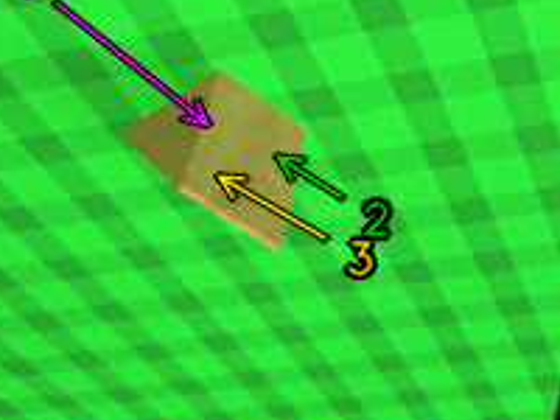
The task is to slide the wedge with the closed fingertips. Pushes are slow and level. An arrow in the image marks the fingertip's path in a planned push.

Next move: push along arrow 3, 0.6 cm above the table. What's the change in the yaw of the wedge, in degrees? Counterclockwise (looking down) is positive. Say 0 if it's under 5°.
-26
